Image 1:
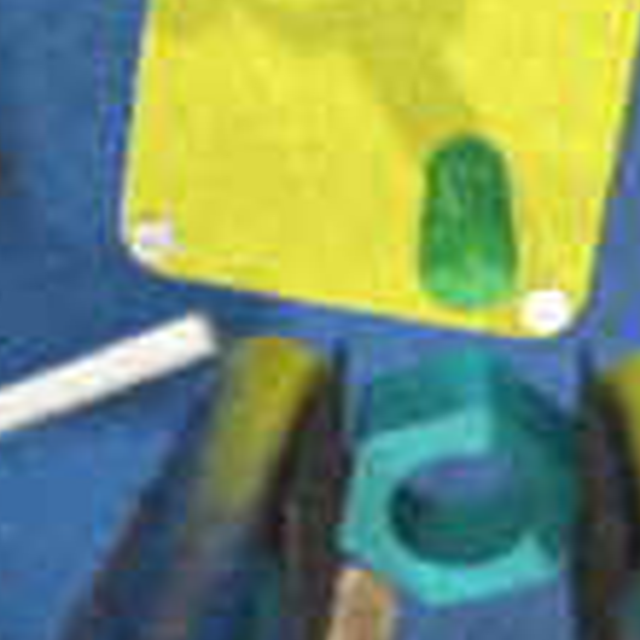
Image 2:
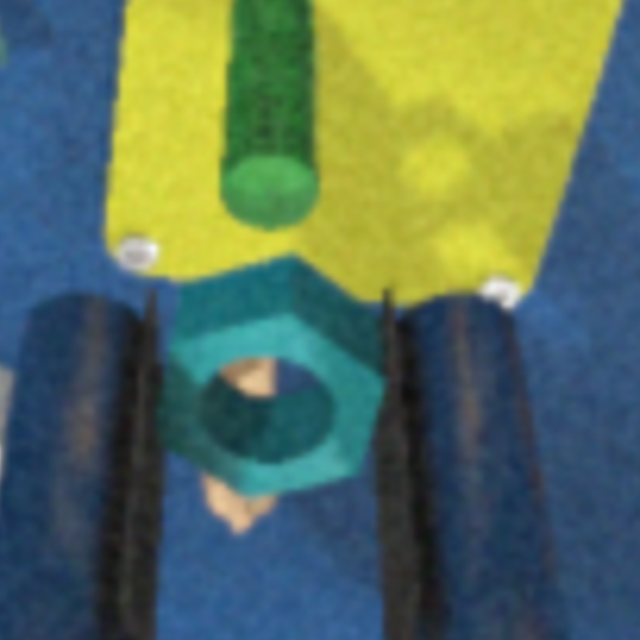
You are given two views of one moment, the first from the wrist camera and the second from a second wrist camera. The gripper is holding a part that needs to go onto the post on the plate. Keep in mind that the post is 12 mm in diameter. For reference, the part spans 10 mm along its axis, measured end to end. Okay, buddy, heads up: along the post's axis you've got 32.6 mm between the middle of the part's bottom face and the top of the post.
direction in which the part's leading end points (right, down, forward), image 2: [0.05, -0.39, 0.92]
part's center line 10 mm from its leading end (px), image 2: (267, 410)
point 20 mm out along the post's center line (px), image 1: (467, 329)
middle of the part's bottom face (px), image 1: (456, 446)
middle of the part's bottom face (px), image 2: (272, 345)
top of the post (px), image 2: (269, 194)
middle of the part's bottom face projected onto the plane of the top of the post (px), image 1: (458, 322)
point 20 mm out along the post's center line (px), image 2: (266, 309)
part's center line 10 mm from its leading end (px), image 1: (460, 510)

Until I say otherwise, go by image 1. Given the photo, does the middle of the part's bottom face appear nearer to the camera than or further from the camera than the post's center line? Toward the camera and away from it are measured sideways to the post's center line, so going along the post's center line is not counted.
further

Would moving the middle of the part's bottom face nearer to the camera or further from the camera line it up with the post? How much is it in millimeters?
nearer, 7 mm
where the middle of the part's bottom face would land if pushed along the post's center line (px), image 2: (275, 146)

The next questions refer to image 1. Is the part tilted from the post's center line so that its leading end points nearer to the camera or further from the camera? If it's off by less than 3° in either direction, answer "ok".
nearer

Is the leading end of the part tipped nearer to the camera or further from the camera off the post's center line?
nearer

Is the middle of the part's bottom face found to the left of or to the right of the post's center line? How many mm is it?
left, 1 mm
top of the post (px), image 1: (466, 266)

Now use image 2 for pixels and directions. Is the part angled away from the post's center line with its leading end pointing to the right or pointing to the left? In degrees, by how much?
right, 2°
